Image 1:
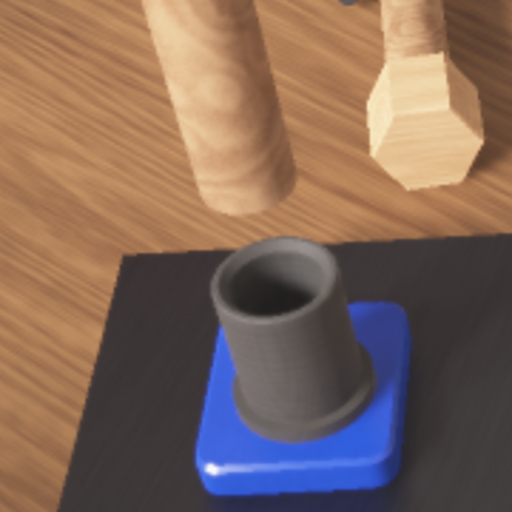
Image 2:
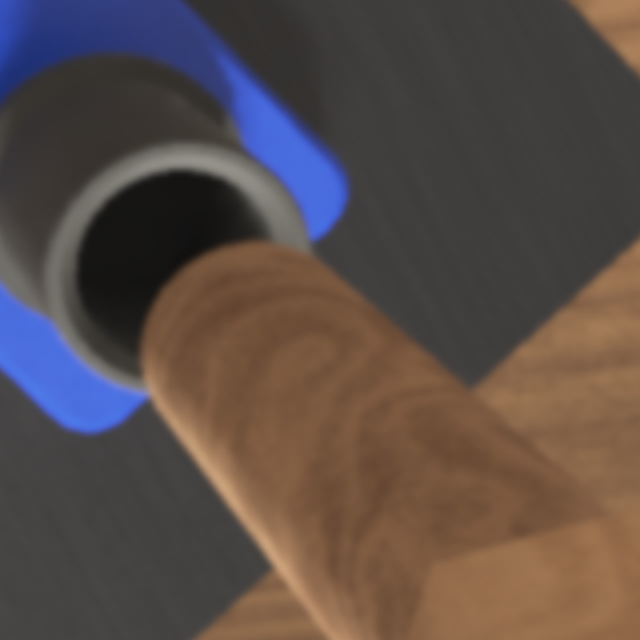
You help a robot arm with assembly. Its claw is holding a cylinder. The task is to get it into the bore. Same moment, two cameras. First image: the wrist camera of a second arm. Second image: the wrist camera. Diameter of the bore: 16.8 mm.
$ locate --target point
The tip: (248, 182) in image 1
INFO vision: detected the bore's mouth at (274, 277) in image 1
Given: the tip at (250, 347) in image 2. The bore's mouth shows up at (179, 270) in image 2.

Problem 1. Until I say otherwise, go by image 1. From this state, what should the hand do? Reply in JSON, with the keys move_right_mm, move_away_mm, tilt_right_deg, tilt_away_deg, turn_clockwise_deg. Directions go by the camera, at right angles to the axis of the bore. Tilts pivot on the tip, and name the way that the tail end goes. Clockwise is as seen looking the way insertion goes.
{"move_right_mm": 0.0, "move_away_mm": -0.2, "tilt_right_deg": 0, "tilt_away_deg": 0, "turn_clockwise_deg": 0}
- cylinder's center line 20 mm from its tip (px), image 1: (221, 85)
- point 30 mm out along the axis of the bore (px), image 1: (237, 142)
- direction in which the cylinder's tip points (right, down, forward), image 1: [0.05, 0.68, 0.73]
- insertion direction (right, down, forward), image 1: [0.05, 0.68, 0.73]
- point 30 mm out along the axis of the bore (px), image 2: (286, 385)
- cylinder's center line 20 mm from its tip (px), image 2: (335, 438)
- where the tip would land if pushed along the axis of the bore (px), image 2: (178, 269)
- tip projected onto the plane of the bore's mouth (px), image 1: (274, 276)

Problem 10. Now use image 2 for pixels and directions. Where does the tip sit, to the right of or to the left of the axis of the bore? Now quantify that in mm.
0 mm
